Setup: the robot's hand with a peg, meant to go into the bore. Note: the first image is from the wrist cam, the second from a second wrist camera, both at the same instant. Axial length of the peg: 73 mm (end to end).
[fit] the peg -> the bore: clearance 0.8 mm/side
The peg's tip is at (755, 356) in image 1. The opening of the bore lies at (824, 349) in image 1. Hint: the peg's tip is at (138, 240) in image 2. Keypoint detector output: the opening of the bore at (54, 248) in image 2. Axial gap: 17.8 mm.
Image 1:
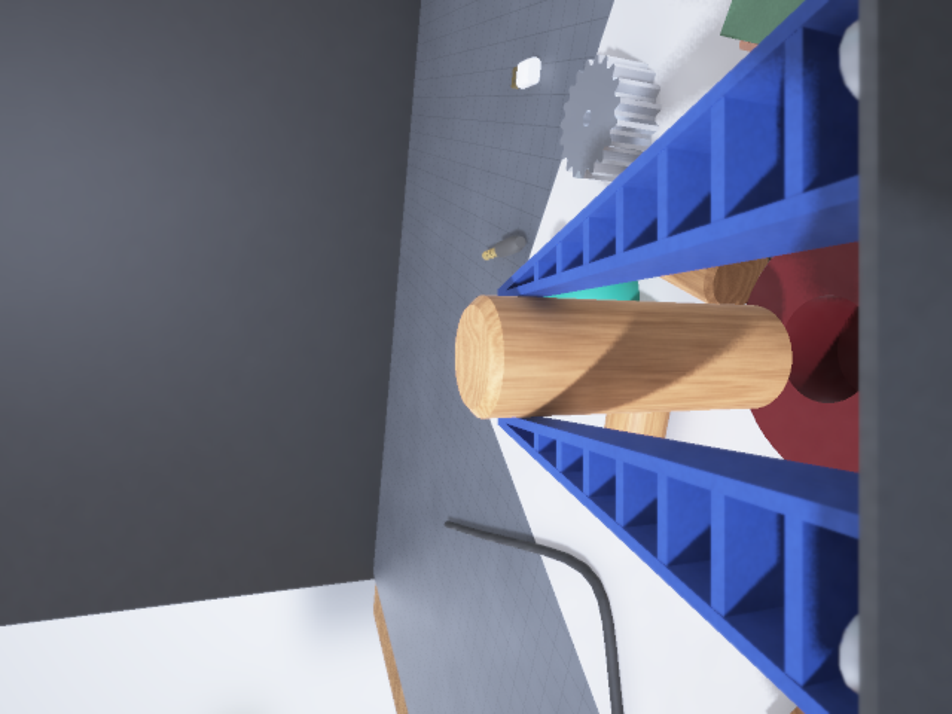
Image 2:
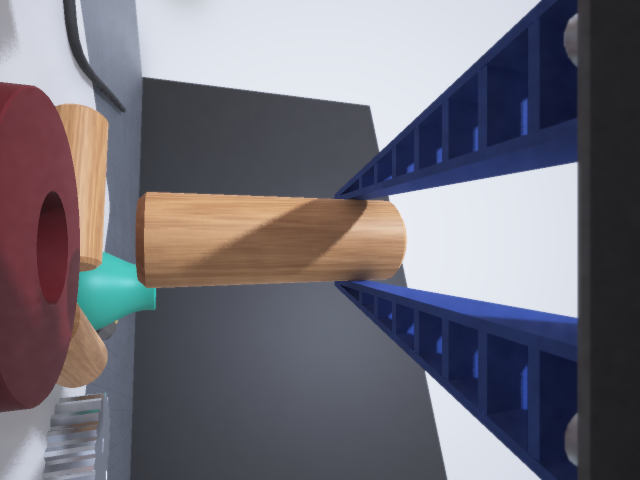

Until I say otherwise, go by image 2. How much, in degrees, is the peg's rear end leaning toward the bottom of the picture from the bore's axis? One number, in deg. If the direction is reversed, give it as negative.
0
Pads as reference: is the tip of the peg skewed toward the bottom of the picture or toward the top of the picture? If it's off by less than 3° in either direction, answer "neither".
neither
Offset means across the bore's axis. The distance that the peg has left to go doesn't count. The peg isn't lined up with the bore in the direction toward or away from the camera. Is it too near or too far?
Too far
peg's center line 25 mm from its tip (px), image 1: (670, 356)
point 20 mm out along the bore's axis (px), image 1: (761, 348)
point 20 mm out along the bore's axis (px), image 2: (147, 247)
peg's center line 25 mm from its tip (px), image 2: (236, 240)
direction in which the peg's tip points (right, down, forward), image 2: [-0.94, 0.00, -0.34]
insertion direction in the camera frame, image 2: [-0.94, 0.00, -0.34]
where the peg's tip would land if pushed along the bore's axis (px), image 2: (59, 240)
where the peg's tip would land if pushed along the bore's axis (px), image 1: (810, 356)
